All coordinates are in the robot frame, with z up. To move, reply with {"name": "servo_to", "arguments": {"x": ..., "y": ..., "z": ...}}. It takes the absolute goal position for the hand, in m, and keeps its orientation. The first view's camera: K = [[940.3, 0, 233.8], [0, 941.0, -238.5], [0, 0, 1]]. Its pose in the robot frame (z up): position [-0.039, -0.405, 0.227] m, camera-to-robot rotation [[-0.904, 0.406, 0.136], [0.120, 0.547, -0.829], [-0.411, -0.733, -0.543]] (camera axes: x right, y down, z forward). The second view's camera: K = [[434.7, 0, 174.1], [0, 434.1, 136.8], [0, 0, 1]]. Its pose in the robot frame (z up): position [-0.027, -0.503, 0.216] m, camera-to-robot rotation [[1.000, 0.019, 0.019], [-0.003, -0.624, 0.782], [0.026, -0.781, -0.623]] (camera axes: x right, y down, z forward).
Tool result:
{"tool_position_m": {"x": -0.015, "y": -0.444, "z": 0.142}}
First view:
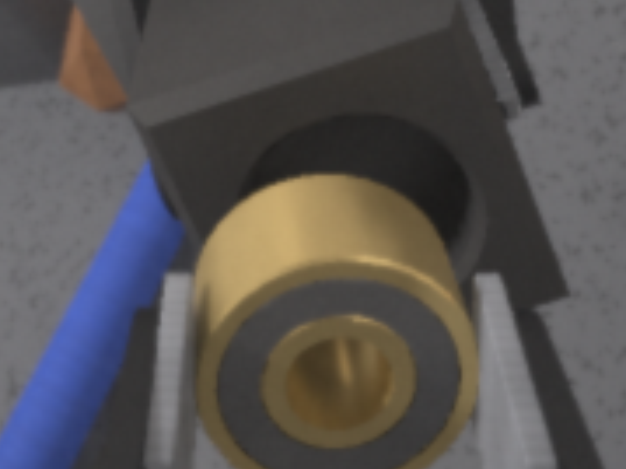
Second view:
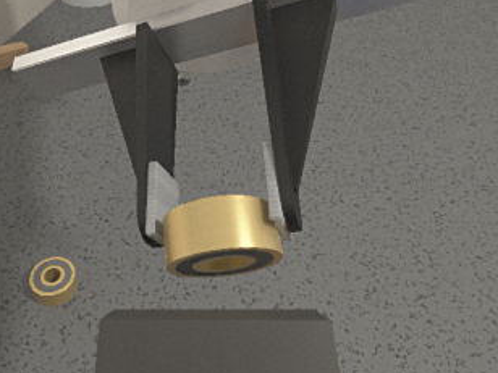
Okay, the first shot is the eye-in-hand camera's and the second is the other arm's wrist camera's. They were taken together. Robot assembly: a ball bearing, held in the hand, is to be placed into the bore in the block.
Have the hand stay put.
{"name": "servo_to", "arguments": {"x": -0.015, "y": -0.444, "z": 0.142}}
